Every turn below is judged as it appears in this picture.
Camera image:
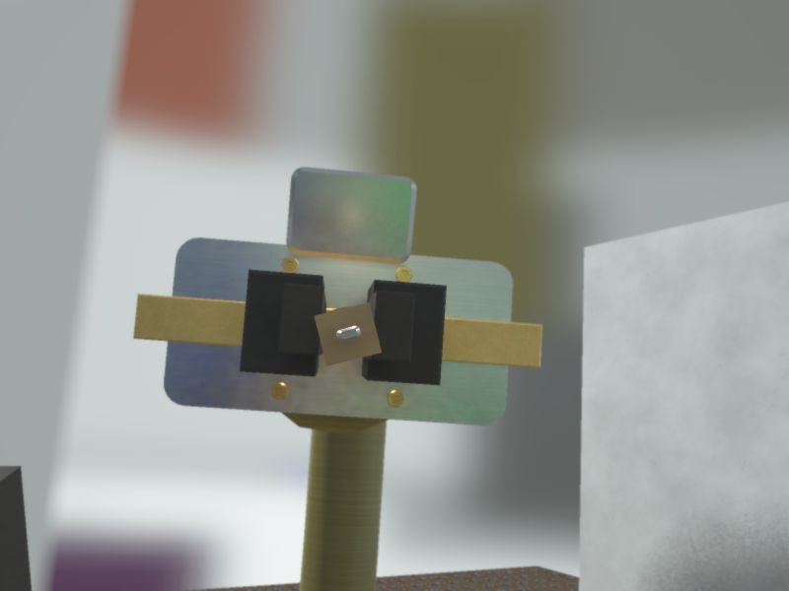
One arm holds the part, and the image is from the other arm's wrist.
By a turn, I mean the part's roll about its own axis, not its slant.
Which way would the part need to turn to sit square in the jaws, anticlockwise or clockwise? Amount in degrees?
clockwise, 18.3°
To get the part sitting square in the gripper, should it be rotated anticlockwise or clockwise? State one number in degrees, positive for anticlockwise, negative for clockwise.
-18.3
